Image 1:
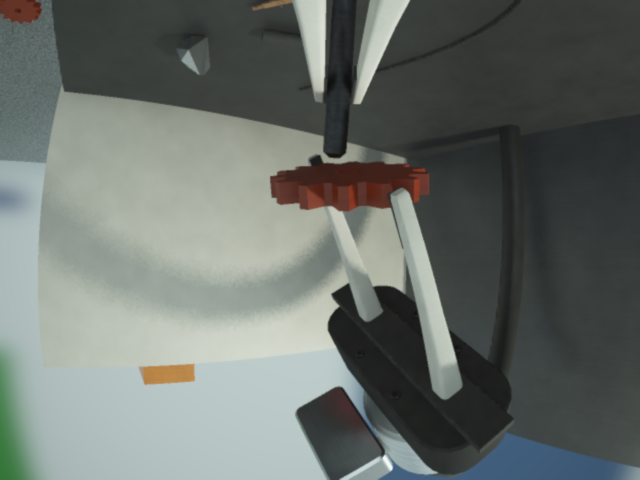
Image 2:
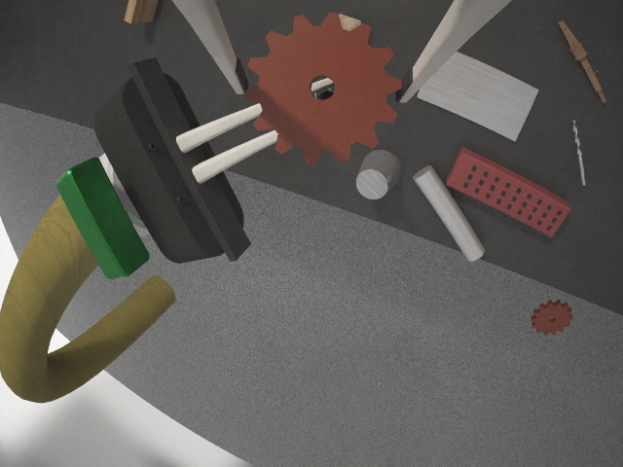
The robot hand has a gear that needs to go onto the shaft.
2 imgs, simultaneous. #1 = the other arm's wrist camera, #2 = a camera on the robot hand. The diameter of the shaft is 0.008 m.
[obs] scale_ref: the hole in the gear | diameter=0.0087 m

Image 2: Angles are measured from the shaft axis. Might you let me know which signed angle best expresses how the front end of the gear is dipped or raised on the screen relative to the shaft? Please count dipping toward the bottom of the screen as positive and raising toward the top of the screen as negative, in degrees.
+5°
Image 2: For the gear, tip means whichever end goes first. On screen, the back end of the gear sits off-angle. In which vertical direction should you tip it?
Down
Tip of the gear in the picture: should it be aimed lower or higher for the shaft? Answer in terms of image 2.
higher
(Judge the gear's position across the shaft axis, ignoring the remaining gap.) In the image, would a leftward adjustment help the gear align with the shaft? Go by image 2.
No
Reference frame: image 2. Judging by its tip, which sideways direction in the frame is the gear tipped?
Right
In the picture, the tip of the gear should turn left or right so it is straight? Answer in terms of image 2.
left
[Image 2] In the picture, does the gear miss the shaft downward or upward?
It misses upward in the picture.
